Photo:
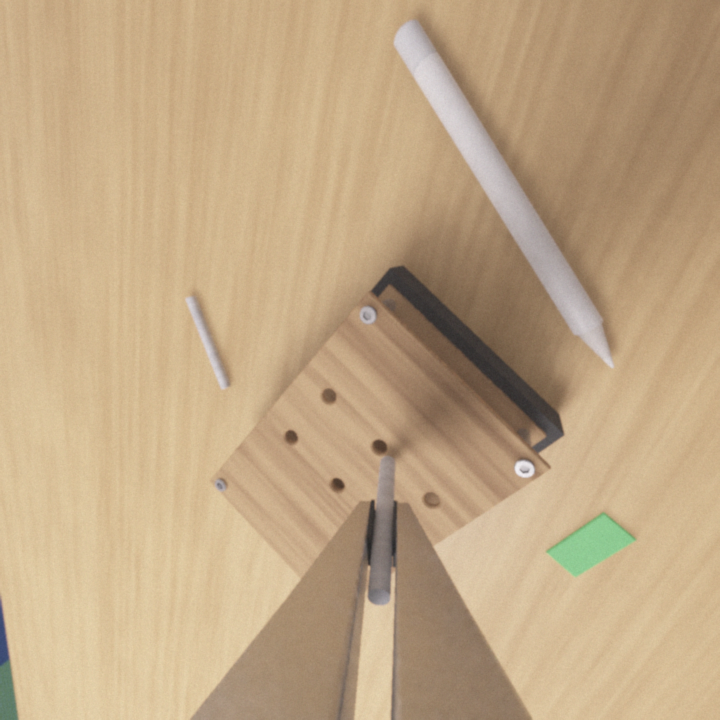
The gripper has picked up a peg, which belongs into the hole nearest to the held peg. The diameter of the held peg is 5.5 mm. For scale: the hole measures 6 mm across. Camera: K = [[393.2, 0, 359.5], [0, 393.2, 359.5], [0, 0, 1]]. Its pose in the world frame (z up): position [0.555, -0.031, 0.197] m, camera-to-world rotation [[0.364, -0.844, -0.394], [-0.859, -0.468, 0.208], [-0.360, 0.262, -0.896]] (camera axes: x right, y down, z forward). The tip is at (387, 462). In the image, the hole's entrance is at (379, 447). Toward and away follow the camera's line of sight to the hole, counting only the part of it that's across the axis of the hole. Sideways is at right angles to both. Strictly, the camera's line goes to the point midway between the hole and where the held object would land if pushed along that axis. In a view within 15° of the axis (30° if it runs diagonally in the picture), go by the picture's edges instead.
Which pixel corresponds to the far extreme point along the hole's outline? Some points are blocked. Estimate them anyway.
(375, 453)
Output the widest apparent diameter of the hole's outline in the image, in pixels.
17
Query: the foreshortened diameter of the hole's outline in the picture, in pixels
14
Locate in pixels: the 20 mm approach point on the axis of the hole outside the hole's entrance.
(359, 476)
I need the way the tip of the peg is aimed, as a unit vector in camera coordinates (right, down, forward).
[0.11, -0.36, 0.93]
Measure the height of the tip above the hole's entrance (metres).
0.003
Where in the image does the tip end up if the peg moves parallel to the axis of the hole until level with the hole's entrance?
(390, 458)
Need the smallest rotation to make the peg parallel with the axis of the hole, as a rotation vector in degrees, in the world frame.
[-16, -1, 0]
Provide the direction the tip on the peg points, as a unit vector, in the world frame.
[-0.02, 0.27, -0.96]
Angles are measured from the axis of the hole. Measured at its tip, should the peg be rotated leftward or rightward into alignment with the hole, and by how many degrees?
Rightward, 16°
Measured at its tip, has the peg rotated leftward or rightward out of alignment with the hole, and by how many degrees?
Leftward, 16°
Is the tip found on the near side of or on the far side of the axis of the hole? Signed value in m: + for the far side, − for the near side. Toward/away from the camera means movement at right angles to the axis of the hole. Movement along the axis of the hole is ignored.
+0.001
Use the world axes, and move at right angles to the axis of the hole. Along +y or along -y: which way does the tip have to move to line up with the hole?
+y
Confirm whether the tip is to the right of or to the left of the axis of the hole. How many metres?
0.005 m right
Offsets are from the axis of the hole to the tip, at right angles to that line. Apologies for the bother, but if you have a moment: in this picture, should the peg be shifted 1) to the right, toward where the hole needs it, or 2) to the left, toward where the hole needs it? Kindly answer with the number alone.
2
